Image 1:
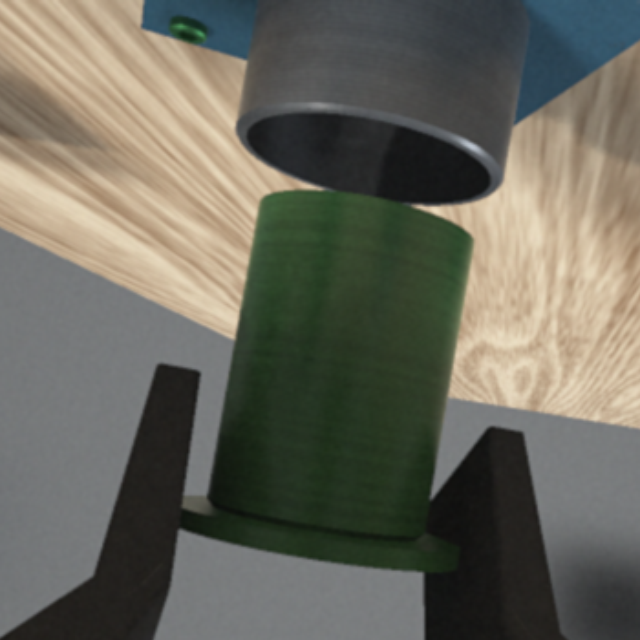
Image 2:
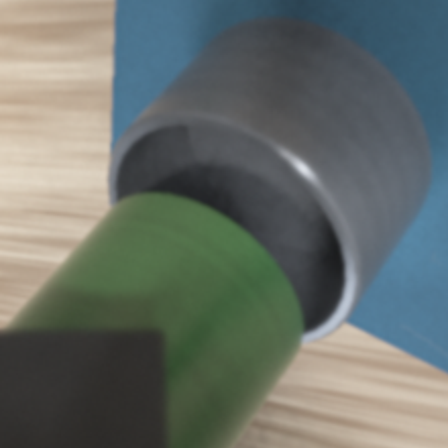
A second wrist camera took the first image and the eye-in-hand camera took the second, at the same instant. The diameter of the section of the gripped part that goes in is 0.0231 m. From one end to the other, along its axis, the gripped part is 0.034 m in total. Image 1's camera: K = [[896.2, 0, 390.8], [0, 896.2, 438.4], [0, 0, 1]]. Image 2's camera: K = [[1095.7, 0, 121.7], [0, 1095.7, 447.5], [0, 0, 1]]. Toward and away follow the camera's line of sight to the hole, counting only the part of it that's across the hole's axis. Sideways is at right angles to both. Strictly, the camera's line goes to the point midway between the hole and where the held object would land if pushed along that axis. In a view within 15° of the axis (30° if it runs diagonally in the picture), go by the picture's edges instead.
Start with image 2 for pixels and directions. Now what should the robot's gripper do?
It's lined up and straight, so push it straight in.
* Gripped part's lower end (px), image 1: [367, 226]
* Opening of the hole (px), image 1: [369, 163]
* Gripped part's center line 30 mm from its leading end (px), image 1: [318, 505]
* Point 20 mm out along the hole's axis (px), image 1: [336, 348]
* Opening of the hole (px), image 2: [225, 239]
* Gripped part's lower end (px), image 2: [196, 291]
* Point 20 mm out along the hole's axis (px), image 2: [116, 375]
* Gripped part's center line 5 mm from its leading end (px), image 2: [169, 325]
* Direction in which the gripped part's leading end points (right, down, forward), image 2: [0.54, -0.71, 0.45]
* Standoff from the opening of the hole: 6.8 mm
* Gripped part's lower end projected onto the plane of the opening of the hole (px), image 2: [231, 247]
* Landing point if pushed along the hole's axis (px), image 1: [378, 163]
